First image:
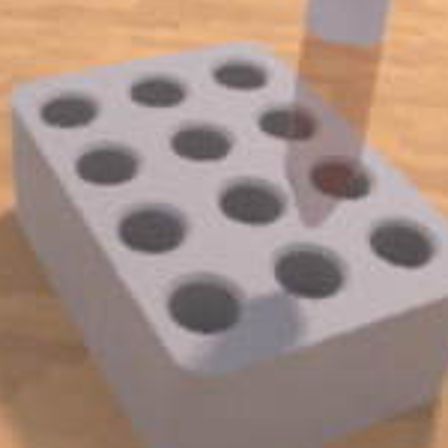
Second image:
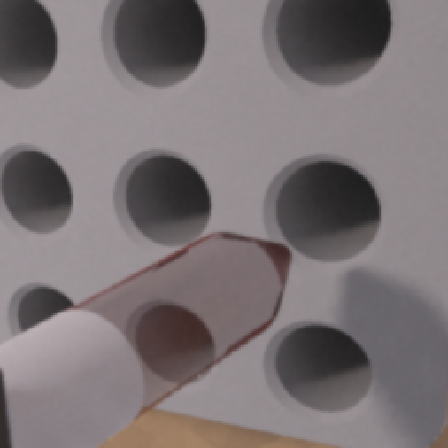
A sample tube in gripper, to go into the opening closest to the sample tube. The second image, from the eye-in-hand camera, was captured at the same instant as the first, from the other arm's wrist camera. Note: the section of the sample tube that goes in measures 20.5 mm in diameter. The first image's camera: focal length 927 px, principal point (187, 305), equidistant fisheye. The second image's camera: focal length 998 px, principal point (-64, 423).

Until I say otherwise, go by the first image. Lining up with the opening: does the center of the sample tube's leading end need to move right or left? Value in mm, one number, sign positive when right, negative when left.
3

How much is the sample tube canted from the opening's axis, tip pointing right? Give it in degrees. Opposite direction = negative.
2

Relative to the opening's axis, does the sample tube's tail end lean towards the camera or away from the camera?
away

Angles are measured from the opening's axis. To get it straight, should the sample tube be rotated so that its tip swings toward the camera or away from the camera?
Away from the camera
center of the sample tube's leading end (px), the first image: (311, 223)
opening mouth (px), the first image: (310, 269)
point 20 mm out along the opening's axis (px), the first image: (321, 218)
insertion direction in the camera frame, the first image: [-0.07, 0.70, 0.71]
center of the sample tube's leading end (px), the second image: (279, 256)
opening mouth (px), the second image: (323, 216)
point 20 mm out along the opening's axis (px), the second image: (282, 251)
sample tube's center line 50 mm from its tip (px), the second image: (126, 349)
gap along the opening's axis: 18 mm
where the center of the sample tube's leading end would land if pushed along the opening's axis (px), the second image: (315, 225)
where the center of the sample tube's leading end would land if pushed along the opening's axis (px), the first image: (301, 268)

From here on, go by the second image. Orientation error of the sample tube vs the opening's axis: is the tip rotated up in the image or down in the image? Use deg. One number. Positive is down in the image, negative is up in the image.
1

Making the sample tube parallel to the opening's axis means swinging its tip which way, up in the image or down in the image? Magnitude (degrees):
up, 1°
